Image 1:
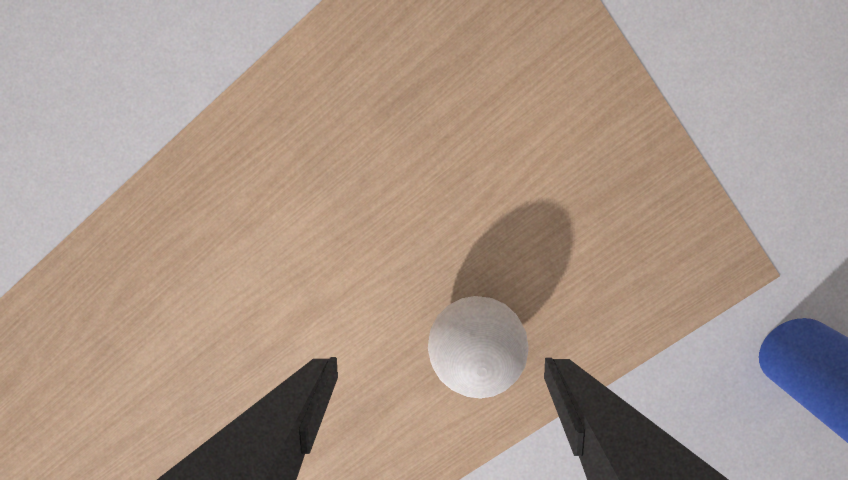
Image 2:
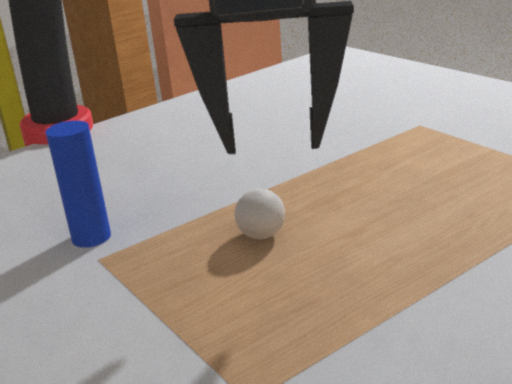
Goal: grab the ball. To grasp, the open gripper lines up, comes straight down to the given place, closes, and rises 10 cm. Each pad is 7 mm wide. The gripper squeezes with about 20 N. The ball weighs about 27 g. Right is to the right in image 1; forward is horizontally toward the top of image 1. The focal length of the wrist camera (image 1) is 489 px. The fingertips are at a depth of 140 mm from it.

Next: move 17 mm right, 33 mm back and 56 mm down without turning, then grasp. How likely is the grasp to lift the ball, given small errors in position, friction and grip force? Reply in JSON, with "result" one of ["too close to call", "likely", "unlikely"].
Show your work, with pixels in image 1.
Open fingertips: [409, 369] and [552, 369]
Their height above the table: 40 mm
Way in: clear.
The fingers overlap it by 4 mm from their tips.
They meet a corner or a slope.
That's too steep for friction to hold.
Answer: {"result": "unlikely"}

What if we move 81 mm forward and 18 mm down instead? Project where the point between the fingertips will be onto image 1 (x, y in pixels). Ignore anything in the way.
[442, 72]

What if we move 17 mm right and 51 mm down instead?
[484, 299]

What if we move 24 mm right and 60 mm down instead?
[499, 291]

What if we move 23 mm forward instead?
[441, 292]

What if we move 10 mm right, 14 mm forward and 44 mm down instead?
[466, 272]

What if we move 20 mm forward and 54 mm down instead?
[440, 246]
